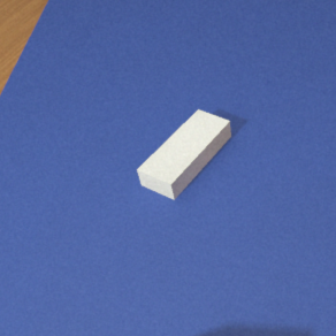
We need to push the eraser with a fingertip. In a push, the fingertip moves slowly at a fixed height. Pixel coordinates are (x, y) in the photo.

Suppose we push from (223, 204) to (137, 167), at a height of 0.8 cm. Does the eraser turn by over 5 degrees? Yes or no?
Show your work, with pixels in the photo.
In the photo, it goes mostly left.
The center of mass is at (187, 152).
The push's line passes below the center of mass.
Pushing left, below the center of mass, turns it clockwise.
Answer: Yes
